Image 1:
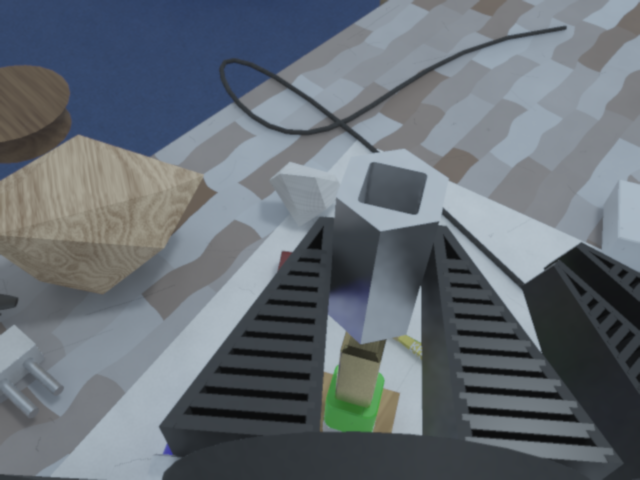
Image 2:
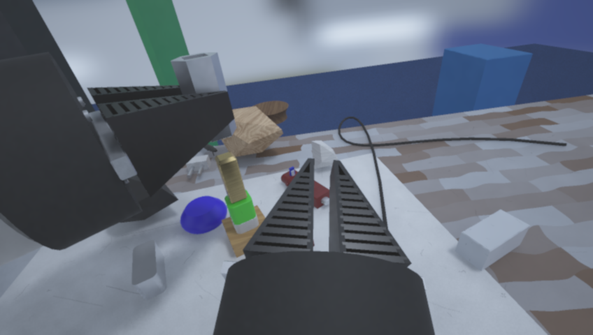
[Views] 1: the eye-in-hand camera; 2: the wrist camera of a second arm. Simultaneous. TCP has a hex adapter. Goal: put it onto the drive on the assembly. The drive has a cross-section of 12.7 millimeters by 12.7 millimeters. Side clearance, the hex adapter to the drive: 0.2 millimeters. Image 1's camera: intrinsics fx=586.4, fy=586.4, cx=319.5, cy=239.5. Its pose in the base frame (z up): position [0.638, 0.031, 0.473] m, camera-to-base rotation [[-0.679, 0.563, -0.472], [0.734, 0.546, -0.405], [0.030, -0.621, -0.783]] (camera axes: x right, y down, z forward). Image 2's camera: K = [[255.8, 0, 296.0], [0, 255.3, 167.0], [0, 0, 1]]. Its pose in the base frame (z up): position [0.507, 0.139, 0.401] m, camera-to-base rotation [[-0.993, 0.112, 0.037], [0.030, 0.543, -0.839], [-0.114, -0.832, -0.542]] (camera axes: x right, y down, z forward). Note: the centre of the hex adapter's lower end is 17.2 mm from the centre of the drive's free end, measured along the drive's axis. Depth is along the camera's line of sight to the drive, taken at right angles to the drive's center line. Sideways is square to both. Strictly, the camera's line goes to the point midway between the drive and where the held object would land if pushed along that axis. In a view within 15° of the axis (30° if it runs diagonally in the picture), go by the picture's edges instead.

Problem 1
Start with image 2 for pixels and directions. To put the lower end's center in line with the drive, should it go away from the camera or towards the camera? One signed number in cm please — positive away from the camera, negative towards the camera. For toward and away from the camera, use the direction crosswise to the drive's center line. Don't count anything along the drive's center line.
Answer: 0.00

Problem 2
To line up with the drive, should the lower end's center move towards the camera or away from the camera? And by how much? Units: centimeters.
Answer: 0.00 cm

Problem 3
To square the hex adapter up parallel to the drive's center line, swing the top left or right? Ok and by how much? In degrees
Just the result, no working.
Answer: 0°

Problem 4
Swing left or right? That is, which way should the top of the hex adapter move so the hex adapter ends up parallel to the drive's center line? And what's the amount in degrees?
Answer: 0°
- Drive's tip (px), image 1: (365, 336)
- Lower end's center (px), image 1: (371, 305)
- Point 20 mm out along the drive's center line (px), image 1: (372, 300)
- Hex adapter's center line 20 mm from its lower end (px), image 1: (379, 262)
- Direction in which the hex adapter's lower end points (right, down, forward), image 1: [-0.03, 0.63, 0.78]
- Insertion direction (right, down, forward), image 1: [-0.03, 0.62, 0.78]
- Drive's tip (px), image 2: (224, 156)
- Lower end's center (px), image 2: (217, 133)
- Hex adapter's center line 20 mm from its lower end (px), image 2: (209, 103)
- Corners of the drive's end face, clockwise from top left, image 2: (215, 155), (229, 150), (234, 156), (219, 161)
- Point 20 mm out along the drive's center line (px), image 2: (216, 129)
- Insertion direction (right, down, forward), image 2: [0.11, 0.83, 0.54]
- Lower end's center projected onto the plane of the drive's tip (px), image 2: (225, 156)
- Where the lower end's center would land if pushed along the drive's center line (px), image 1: (365, 336)
